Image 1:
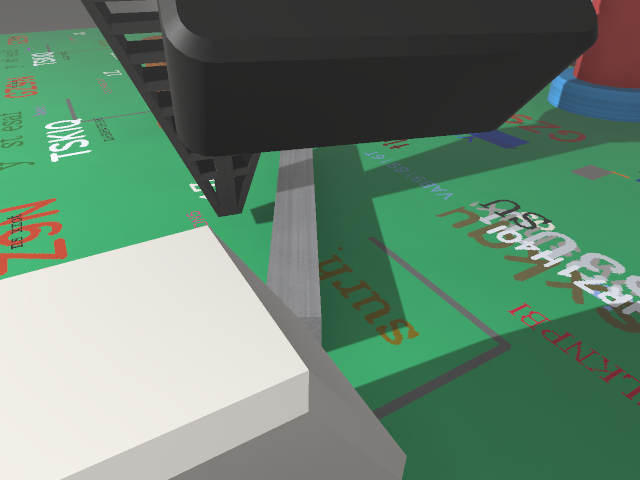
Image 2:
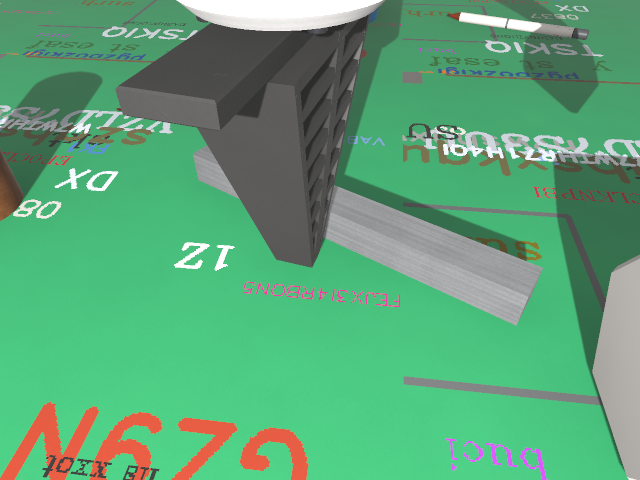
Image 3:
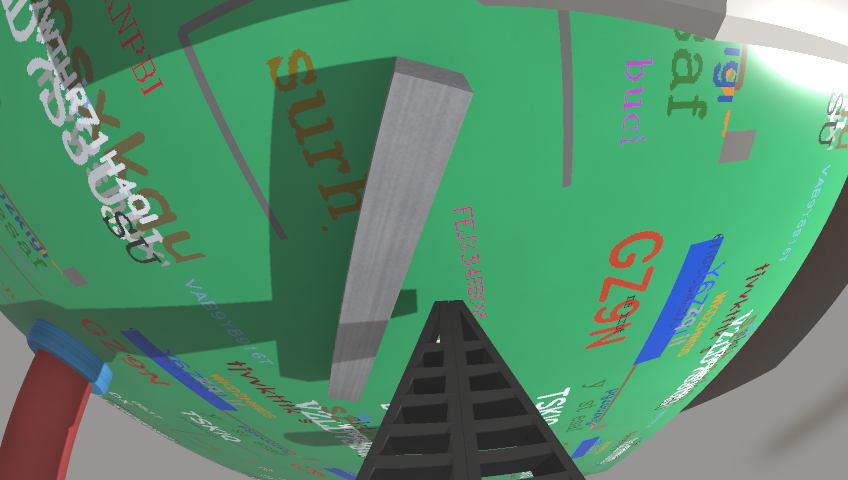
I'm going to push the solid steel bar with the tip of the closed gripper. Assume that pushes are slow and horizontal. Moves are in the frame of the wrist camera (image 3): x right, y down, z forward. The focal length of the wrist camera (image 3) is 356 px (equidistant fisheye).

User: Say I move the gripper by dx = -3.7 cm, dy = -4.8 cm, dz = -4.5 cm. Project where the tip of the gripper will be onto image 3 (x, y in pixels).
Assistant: (315, 158)

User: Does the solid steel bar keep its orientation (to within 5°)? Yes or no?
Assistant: No

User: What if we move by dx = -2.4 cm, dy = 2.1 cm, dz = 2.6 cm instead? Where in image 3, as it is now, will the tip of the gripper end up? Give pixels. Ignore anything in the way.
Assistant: (391, 346)
